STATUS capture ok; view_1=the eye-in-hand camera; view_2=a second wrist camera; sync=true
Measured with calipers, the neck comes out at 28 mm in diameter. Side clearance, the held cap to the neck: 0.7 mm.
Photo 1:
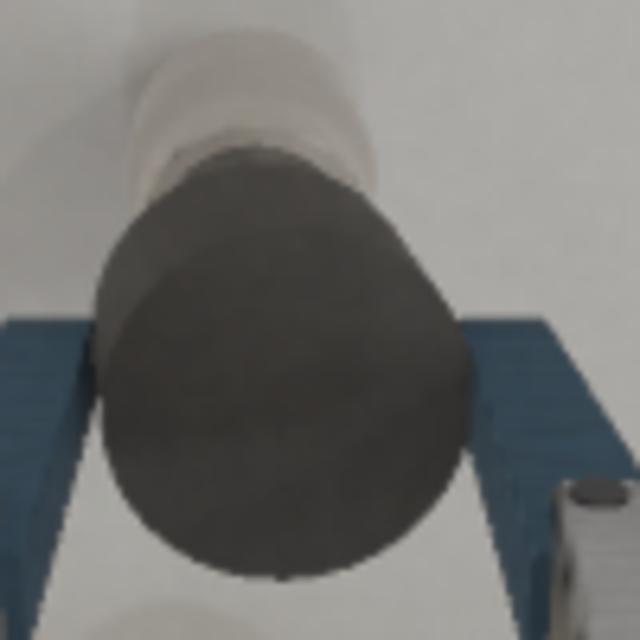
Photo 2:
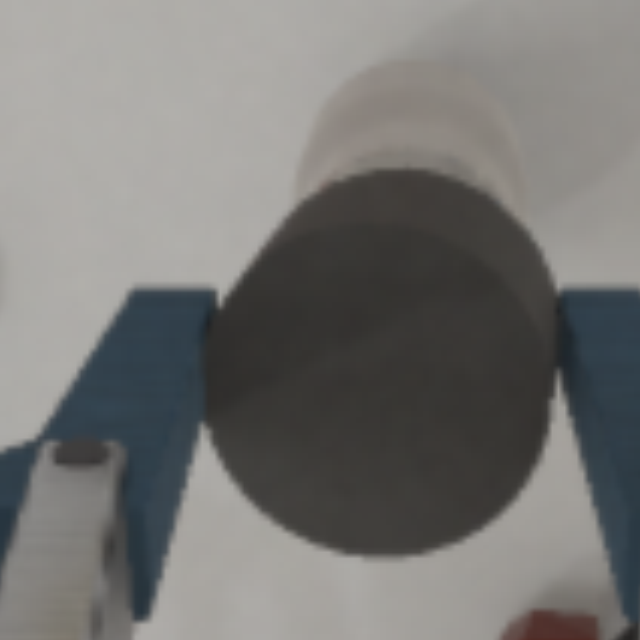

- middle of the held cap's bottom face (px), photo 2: (403, 321)
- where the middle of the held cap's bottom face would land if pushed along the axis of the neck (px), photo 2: (407, 251)
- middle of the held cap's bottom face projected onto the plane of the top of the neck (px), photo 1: (254, 247)

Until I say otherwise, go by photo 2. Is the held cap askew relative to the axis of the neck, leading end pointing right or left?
right

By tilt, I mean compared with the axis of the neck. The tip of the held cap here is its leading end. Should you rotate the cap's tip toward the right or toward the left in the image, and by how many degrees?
Toward the left, 6°
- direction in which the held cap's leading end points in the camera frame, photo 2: [0.12, -0.27, 0.95]
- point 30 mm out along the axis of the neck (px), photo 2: (403, 331)

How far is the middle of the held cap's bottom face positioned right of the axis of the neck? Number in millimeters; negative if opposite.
-0.1

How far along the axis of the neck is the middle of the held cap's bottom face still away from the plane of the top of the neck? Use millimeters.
Hard to tell from this far: about 13 to 35 mm. A closer look would settle it.
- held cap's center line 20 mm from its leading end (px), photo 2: (379, 382)
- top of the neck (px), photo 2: (407, 257)
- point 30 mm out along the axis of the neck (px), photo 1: (258, 322)

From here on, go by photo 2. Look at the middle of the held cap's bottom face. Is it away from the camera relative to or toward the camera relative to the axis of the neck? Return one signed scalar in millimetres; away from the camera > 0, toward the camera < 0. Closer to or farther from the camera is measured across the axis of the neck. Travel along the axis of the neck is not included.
-0.7
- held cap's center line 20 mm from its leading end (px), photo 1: (284, 394)
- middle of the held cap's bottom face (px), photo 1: (258, 324)
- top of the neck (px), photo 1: (254, 241)
